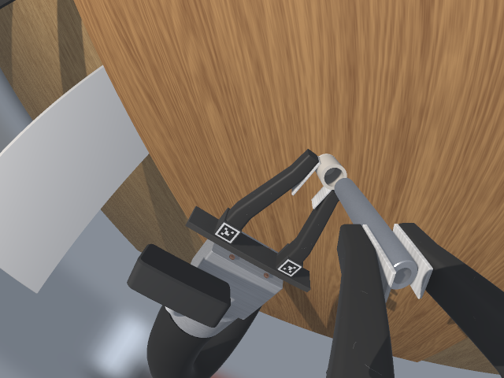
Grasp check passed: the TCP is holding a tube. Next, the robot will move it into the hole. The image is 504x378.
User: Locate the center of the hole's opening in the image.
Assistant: (334, 177)
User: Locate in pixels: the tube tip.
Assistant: (344, 187)
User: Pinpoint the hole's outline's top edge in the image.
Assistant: (334, 167)
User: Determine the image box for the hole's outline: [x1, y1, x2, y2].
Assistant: [324, 167, 343, 186]
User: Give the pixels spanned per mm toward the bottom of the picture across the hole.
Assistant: 1.4
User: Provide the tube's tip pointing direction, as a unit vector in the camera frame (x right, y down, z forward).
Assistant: [0.04, -0.36, 0.93]
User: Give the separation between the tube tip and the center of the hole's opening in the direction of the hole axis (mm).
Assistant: 23.1 mm
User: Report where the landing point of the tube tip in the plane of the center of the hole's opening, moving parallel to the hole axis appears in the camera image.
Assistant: (335, 174)
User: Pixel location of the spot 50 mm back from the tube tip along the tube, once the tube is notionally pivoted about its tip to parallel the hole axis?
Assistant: (374, 231)
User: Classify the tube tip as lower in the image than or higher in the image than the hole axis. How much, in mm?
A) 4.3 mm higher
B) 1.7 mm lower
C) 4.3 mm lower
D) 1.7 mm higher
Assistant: D
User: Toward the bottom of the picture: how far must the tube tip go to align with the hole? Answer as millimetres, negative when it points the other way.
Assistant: 1.7
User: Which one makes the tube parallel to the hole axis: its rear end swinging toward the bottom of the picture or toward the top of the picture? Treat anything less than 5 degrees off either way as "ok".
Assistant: ok
